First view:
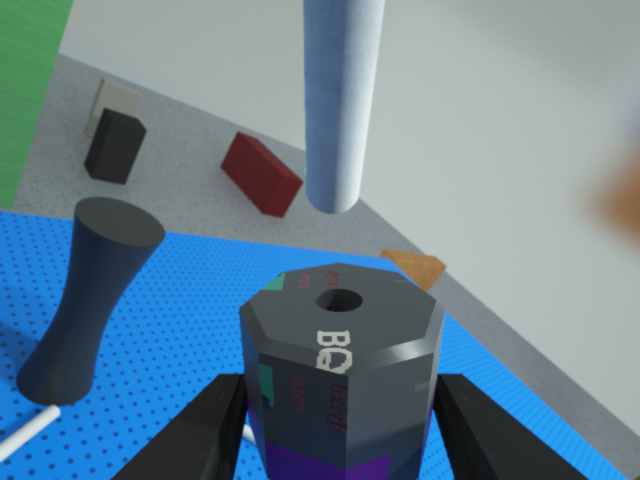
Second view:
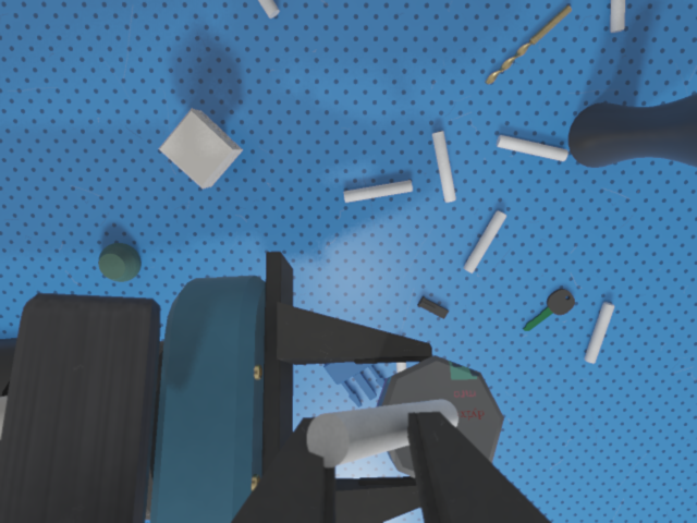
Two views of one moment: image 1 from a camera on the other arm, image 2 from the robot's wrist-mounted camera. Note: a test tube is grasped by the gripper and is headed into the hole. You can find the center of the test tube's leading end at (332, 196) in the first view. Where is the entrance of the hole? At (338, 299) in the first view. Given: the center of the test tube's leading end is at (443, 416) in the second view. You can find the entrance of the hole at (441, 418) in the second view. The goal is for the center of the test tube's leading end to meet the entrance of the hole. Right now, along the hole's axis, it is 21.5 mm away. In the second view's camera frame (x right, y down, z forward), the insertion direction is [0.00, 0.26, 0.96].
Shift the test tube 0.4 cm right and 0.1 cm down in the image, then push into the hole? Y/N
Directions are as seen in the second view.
No. Swing the test tube's tail end 32.6° right and 2.2° up in the image, pivoting on its tip. Then make that move, and guide it straight in.
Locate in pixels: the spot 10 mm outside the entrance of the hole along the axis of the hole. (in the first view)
(339, 252)
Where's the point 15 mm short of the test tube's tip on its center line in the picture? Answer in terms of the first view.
(336, 120)
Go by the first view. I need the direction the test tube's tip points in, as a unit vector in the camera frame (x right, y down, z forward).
[-0.02, 0.58, 0.82]
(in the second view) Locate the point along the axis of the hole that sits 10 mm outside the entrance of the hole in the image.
(448, 419)
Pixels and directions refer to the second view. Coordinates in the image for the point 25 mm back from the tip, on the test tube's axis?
(401, 424)
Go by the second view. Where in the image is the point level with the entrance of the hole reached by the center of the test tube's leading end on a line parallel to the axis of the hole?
(429, 413)
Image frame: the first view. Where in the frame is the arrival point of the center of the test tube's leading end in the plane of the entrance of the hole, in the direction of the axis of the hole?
(331, 308)
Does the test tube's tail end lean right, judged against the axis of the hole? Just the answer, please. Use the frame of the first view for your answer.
Yes
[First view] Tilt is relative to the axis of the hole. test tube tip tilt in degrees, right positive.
-2.3
